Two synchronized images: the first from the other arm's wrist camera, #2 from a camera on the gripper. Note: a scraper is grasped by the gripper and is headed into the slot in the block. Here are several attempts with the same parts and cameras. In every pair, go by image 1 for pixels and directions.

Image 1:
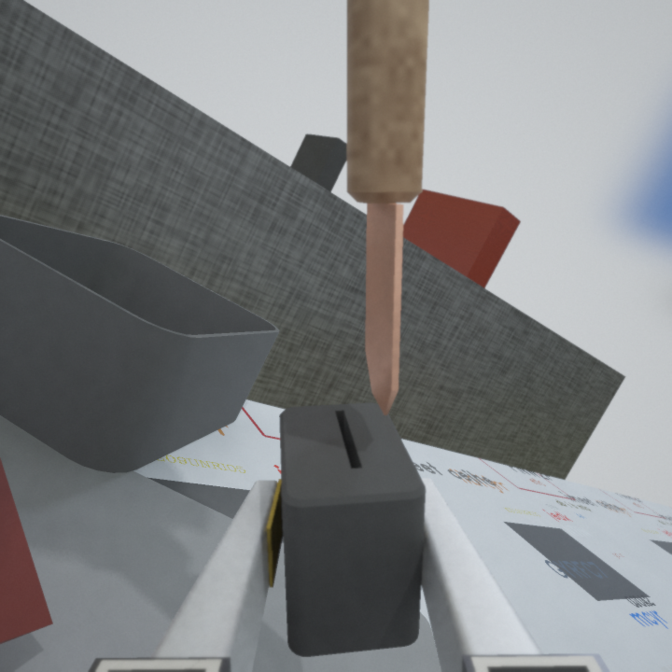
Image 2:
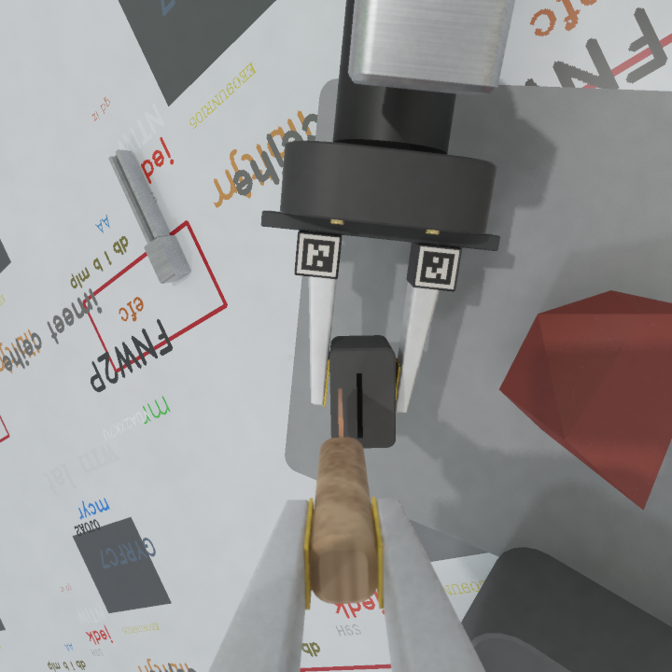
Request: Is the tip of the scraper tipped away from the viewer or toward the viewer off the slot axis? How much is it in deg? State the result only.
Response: 0 degrees

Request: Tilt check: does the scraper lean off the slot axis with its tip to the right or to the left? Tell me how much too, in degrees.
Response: 0 degrees

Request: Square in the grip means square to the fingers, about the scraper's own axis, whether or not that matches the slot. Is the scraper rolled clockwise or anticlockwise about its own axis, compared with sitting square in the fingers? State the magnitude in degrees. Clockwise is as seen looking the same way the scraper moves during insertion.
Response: anticlockwise, 1 degree

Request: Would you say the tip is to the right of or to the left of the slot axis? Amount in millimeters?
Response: right, 7 mm

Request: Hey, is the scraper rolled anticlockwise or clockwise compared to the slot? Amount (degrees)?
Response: anticlockwise, 1 degree
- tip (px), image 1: (379, 403)

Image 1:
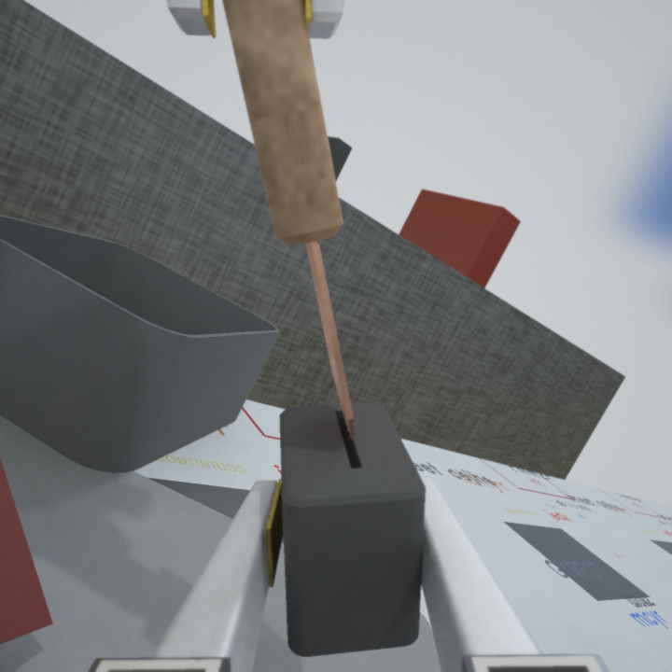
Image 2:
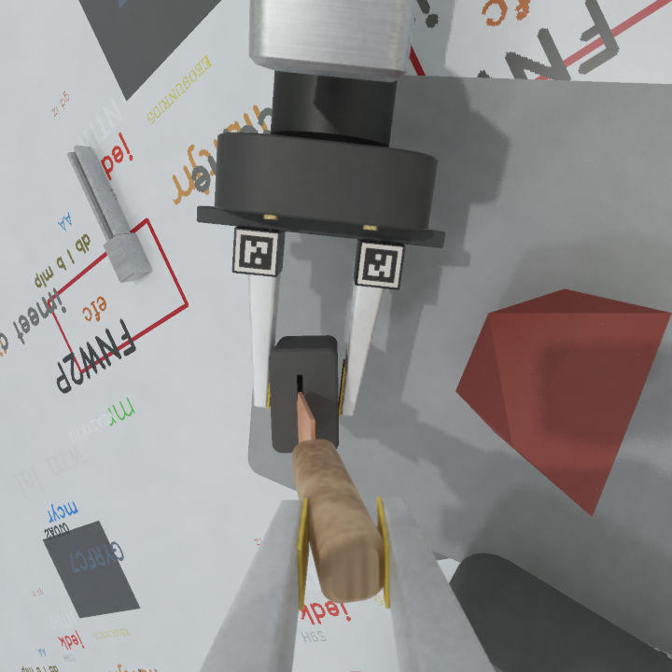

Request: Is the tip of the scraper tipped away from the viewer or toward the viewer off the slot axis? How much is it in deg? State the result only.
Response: away, 2 degrees

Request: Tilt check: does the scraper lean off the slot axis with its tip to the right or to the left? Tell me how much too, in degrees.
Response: right, 10 degrees

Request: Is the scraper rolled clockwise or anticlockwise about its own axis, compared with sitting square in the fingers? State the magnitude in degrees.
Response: 0 degrees

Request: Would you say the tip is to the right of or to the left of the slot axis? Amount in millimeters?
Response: 0 mm

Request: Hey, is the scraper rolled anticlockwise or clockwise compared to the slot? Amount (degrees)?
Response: 0 degrees
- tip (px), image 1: (348, 426)

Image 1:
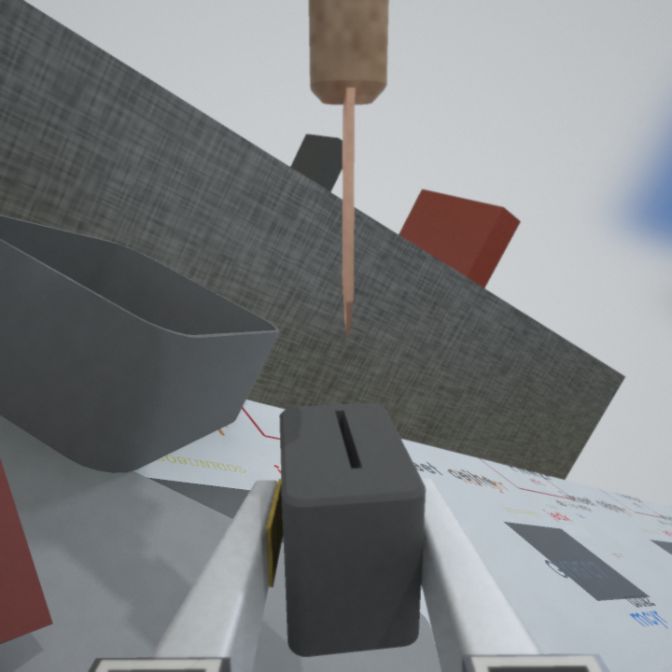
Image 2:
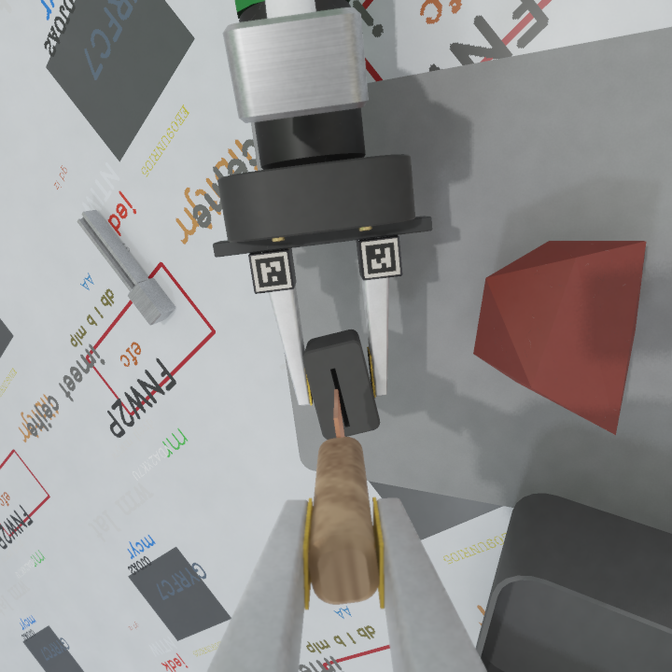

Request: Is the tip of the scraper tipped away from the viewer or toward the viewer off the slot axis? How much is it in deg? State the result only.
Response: 0 degrees

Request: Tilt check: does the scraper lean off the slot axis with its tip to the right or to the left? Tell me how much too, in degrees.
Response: 0 degrees

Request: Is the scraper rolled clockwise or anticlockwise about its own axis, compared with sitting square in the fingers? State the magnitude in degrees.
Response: anticlockwise, 7 degrees

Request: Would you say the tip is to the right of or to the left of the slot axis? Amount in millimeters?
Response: 0 mm

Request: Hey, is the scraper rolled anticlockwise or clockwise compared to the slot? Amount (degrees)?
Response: clockwise, 6 degrees
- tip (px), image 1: (347, 326)

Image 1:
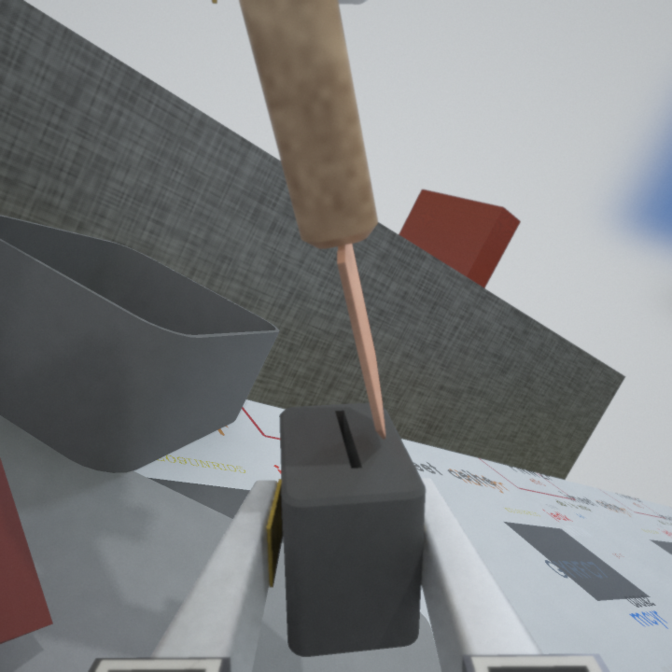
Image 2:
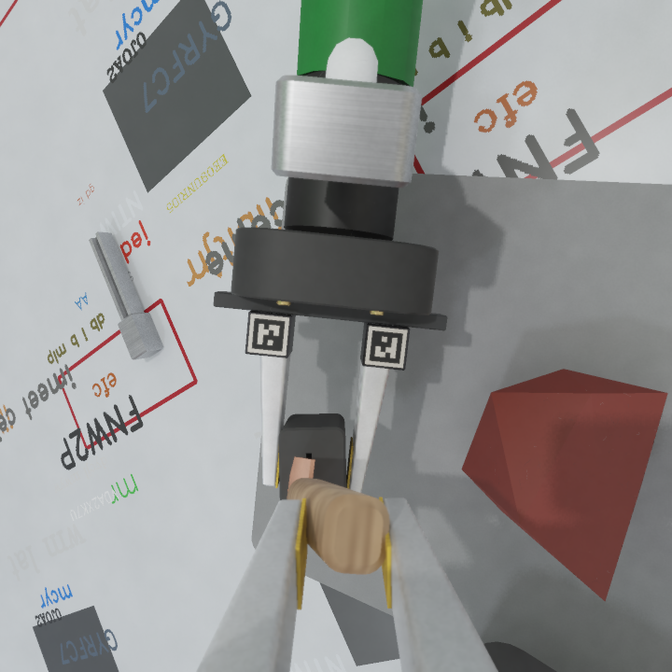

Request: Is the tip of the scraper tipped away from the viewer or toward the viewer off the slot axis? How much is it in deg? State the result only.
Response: away, 15 degrees

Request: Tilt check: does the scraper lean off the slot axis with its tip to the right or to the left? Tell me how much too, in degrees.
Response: right, 11 degrees

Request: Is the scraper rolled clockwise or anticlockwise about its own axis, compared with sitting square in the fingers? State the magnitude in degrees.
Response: clockwise, 8 degrees

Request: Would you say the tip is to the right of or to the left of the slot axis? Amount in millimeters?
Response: right, 7 mm

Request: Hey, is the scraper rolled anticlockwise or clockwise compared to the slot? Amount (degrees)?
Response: clockwise, 9 degrees
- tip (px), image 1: (382, 419)

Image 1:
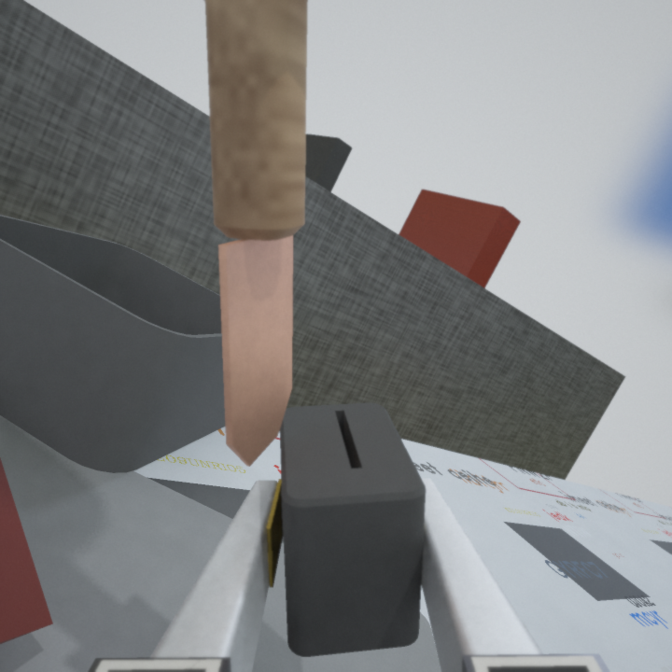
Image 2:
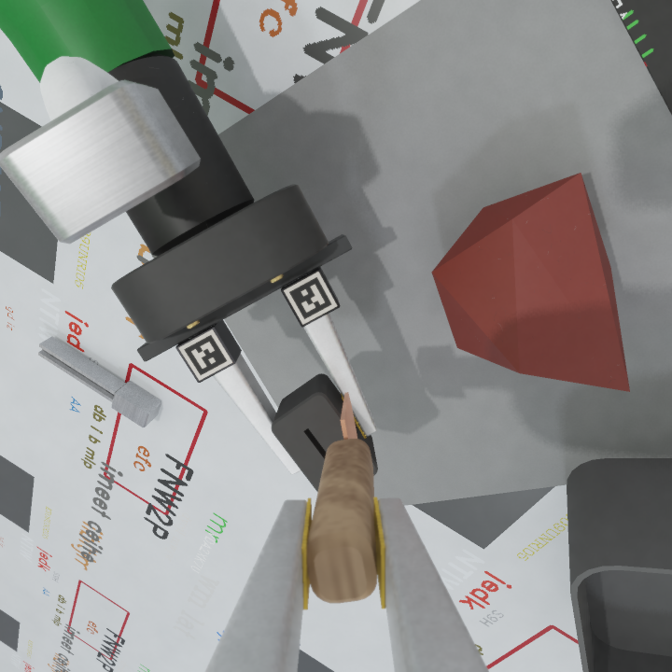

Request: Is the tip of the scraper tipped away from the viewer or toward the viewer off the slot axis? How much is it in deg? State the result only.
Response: away, 2 degrees

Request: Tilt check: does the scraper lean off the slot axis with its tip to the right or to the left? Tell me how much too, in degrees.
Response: left, 2 degrees

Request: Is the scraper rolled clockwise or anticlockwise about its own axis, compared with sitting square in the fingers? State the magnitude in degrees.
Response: anticlockwise, 9 degrees

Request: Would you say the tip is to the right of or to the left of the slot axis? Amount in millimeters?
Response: left, 17 mm

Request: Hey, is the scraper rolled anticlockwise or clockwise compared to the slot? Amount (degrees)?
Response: clockwise, 25 degrees
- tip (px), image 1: (263, 450)

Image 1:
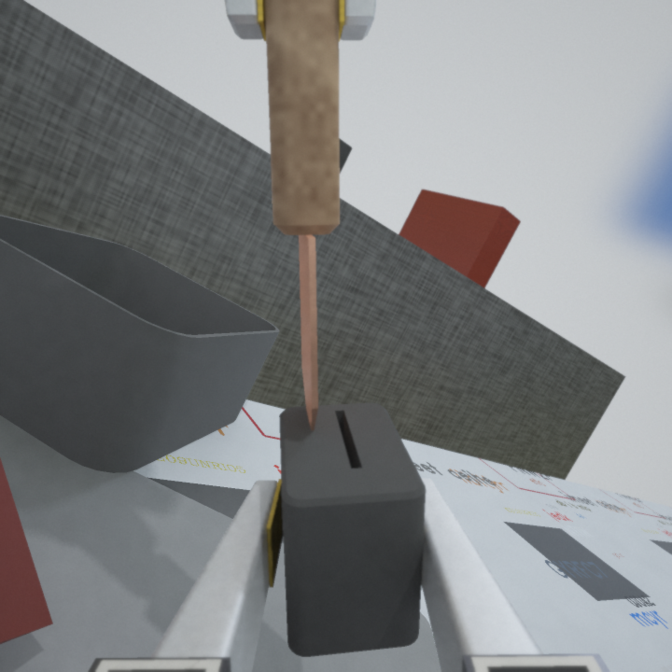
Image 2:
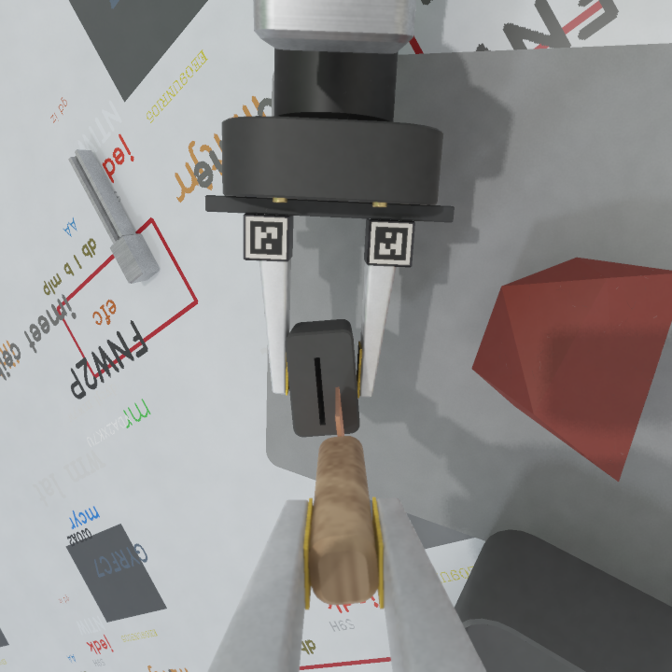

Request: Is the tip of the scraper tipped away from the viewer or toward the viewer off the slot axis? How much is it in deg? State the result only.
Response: 0 degrees

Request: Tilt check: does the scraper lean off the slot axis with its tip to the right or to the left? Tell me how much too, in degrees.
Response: 0 degrees

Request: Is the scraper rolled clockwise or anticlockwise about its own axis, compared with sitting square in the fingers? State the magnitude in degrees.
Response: anticlockwise, 5 degrees

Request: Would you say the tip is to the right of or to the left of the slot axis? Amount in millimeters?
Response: left, 8 mm

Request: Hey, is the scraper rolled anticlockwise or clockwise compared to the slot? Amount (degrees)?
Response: anticlockwise, 1 degree
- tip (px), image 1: (310, 418)
